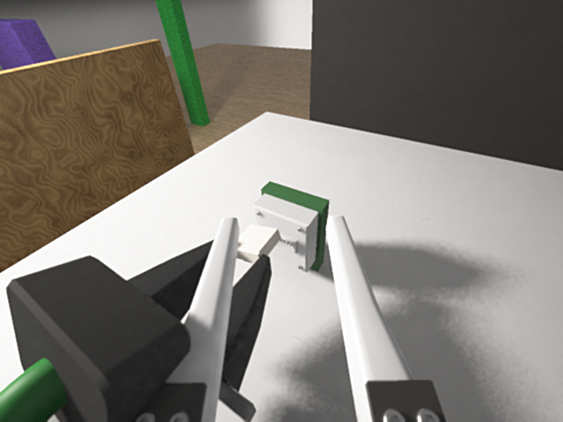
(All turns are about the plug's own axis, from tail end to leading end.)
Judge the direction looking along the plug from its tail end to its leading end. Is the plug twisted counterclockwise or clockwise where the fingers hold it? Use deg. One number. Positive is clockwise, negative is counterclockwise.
-16
